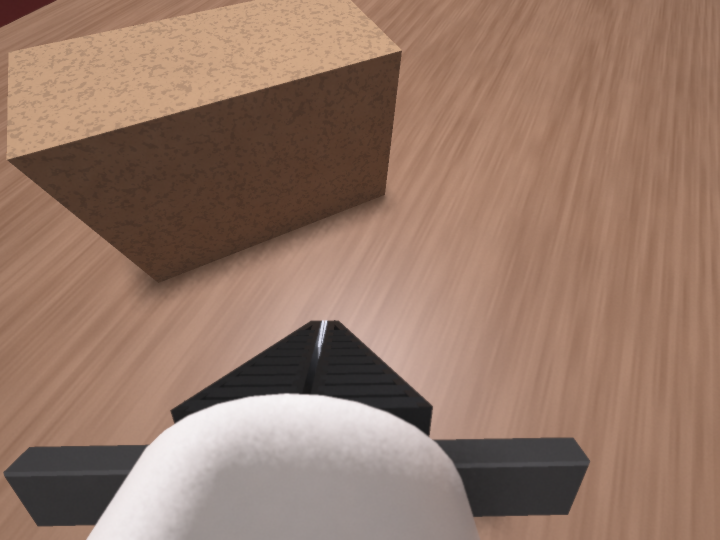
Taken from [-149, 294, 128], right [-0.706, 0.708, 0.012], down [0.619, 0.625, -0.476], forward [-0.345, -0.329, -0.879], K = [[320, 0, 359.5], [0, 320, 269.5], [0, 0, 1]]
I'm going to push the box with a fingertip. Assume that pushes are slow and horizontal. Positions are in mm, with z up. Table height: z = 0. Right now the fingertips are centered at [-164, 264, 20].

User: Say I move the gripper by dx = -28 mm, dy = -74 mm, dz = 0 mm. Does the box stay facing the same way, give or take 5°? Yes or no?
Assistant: Yes
